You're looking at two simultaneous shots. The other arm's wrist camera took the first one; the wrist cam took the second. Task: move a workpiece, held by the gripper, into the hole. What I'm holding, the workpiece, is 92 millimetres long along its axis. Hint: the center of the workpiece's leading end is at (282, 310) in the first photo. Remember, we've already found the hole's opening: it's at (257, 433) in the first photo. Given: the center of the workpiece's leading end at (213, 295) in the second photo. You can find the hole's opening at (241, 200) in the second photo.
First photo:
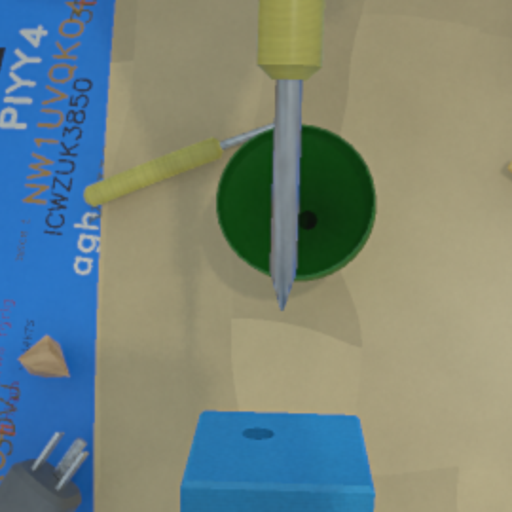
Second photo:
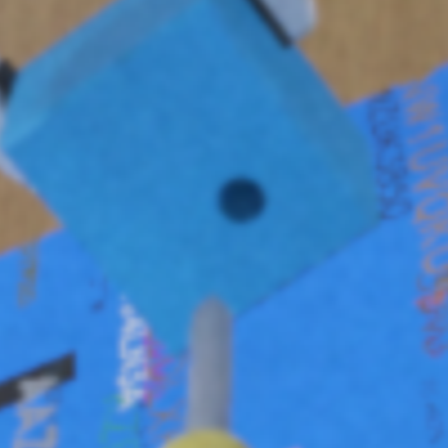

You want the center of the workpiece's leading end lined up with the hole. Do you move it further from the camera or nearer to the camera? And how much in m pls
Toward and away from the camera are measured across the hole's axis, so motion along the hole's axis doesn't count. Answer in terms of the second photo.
0.0019 m nearer
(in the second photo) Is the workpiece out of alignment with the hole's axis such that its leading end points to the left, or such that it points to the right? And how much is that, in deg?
0 deg
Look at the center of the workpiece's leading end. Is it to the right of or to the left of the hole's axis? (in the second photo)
left
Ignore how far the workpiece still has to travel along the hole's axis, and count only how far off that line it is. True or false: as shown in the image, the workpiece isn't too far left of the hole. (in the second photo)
False
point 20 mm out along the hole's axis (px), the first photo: (260, 306)
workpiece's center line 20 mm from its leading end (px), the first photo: (286, 174)
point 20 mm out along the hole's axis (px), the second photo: (240, 279)
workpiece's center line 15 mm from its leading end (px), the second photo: (210, 365)
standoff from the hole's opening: 0.0195 m
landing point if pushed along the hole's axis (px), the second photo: (216, 217)
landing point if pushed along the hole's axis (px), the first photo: (278, 434)
